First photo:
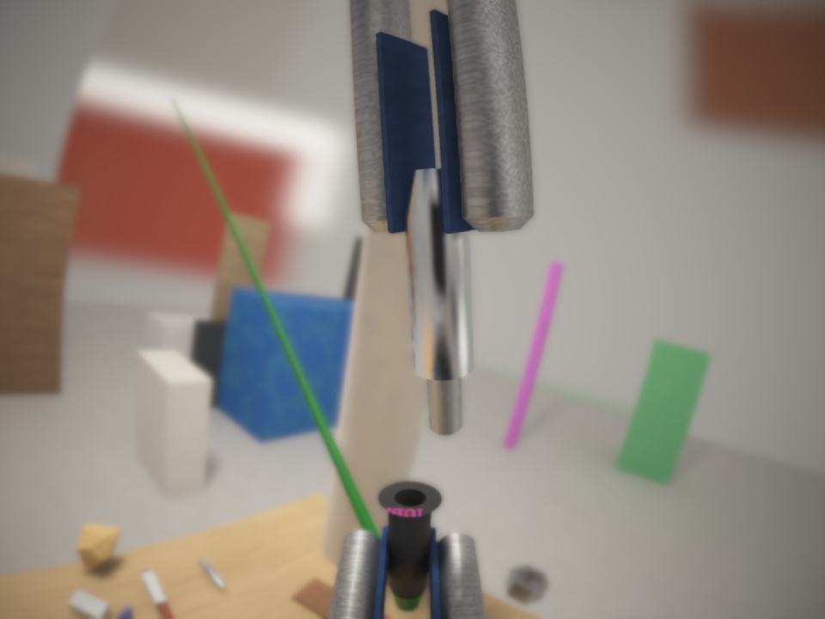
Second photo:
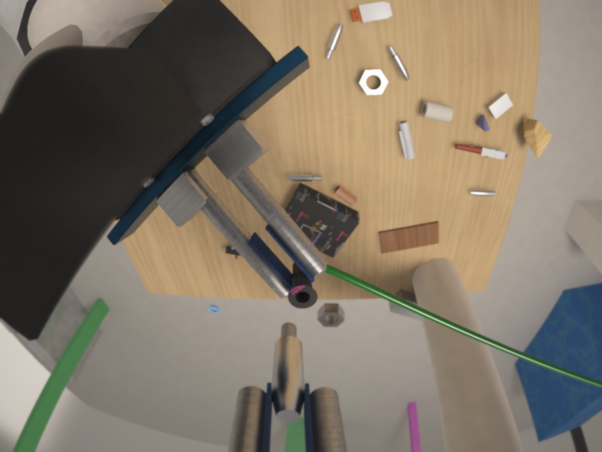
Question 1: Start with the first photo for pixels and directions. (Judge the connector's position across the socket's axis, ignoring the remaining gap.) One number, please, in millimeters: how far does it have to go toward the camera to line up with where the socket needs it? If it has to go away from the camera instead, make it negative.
-1.5 mm
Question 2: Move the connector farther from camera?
Yes
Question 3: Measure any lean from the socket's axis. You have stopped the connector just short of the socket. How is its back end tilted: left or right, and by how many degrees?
Left, 5°
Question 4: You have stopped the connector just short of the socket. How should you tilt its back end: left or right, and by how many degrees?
Right, 5°
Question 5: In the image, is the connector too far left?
No
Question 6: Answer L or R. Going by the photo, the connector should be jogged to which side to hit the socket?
L
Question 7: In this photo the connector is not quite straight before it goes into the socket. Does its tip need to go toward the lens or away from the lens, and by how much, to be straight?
Toward the lens, 6°
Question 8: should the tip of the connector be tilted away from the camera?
no
